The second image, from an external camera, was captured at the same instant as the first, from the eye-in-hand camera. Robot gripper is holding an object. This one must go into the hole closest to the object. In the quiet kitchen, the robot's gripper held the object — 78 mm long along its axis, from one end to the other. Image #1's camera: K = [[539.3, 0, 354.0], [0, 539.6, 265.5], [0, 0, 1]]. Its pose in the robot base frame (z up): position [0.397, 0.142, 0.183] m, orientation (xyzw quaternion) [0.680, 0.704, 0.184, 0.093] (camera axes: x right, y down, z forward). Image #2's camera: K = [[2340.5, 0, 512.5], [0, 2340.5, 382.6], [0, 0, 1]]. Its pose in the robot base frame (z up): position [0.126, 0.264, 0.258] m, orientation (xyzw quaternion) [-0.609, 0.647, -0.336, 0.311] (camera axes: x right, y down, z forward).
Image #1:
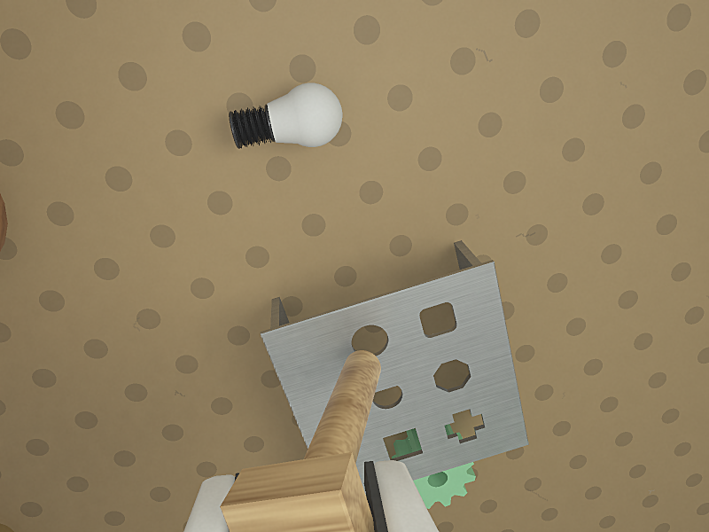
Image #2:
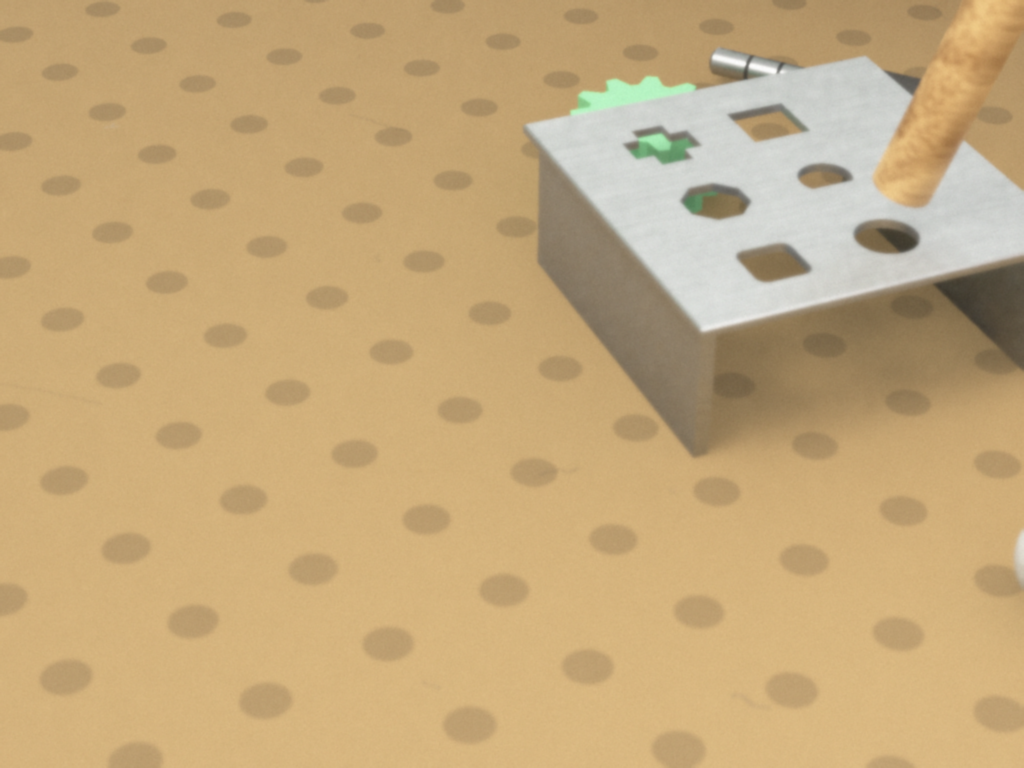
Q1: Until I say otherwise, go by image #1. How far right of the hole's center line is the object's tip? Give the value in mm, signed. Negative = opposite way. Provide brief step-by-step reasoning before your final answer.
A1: Tip at (362, 367), hole at (370, 341)
Gap along the axis ≈ 7.4 mm
Pushed straight in, it lands at (359, 354)
Its miss has a component of 13.2 px left
Scale that way ≈ 3.04 px/mm
Offset = 13.2 / 3.04 = 4.3 mm
So: -4.3

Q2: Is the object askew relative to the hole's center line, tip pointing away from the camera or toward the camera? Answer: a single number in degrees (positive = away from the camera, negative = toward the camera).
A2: 11

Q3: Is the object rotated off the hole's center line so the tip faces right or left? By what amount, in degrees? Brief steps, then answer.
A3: Tip at (362, 367)
50 mm back along its center line: (329, 462)
If it were straight, that would be at (391, 486)
The difference has a component of 53.0 px left
At about 4.32 px/mm, that's 53.0 / 4.32 = 12.3 mm
Its back end leans asin(12.3 / 50) = 14° that way, so its tip points right
So: 14° right

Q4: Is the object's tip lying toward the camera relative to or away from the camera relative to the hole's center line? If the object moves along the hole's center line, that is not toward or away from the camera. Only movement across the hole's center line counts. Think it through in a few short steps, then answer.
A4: Image #1: tip at (362, 367), hole at (370, 341)
Image #2: tip at (901, 187), hole at (886, 236)
Let g be the gap along the axis, d the offset away from image #1's camera, and s the offset to the right in image #1
s ≈ -4.3 mm
In image #1 it looks 7.2 mm out along the axis: 0.53 g + 0.85 d + 0.02 s = 7.2
In image #2 it looks 9.2 mm out along the axis: 0.85 g + 0.45 d - 0.27 s = 9.2
Solving: g = 7.3 mm, d = 4.0 mm
So: Away
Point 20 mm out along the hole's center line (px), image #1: (379, 376)
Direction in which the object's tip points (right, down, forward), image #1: [0.17, -0.26, 0.95]
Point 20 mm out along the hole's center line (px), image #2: (897, 141)
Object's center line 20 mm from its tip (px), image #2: (947, 101)
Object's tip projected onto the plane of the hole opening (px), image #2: (897, 221)
